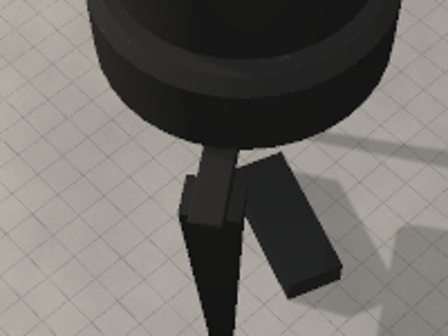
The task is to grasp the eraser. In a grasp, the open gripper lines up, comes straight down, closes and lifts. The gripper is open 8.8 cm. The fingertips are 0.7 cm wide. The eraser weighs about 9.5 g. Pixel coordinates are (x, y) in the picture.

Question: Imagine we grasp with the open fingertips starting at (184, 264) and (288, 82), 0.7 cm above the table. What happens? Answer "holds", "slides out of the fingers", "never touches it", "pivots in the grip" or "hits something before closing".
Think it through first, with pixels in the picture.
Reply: Way in: clear.
The fingers overlap it by 0.5 cm from their tips.
They meet a corner or a slope.
That's too steep for friction to hold.
Answer: slides out of the fingers
